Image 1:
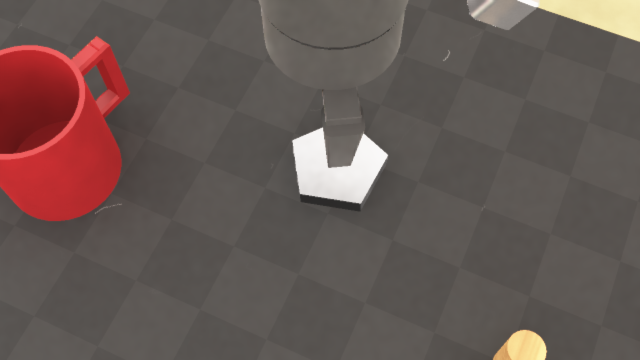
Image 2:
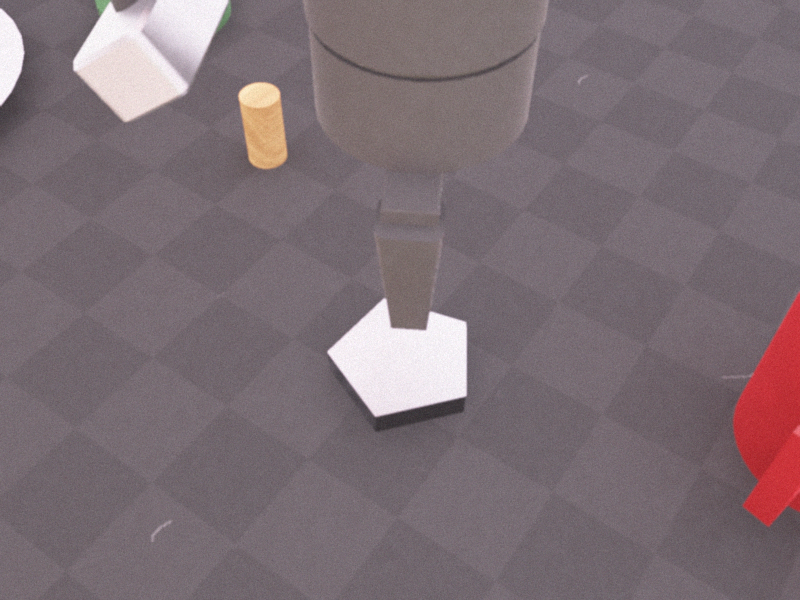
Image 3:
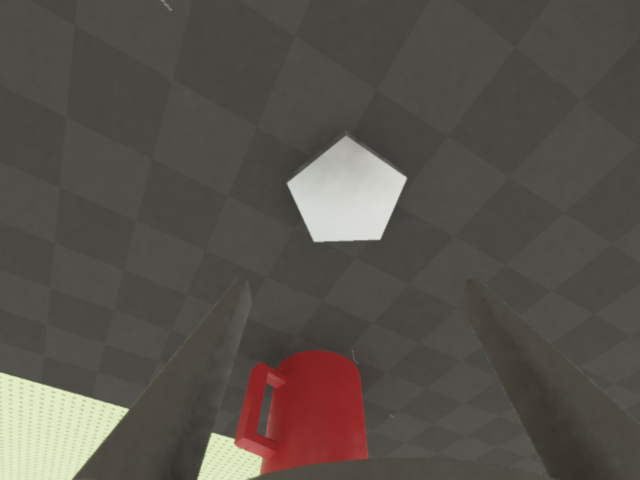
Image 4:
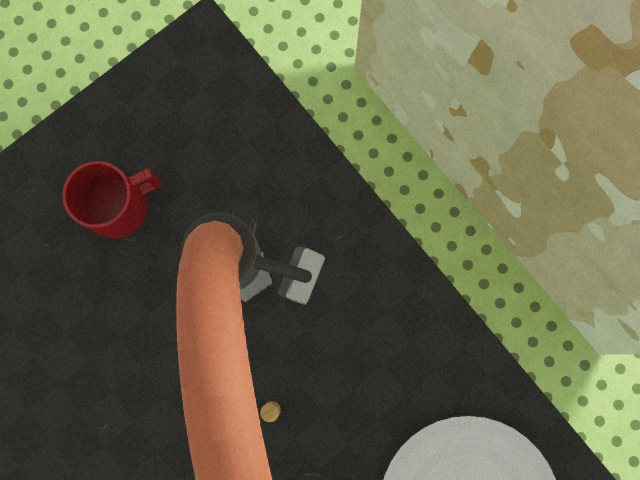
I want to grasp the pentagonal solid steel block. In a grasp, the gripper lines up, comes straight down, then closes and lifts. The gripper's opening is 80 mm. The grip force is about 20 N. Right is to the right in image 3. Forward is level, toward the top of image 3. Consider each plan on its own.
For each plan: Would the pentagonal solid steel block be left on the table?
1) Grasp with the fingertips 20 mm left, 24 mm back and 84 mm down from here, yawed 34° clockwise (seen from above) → Yes.
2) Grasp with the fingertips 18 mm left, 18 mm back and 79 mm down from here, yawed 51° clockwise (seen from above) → Yes.
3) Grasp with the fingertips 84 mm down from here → No.
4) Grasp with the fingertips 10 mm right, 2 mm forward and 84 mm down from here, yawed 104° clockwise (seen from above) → No.
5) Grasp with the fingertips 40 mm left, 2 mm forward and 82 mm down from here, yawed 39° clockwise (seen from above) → Yes.
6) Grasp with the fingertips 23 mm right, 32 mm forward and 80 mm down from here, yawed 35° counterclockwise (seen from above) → Yes.
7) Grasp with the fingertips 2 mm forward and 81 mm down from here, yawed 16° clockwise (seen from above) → No.
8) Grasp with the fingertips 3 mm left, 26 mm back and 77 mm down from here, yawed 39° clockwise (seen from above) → Yes.
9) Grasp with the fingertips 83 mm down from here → No.
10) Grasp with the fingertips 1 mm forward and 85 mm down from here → No.
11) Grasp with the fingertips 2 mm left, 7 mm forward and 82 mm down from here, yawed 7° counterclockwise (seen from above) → No.
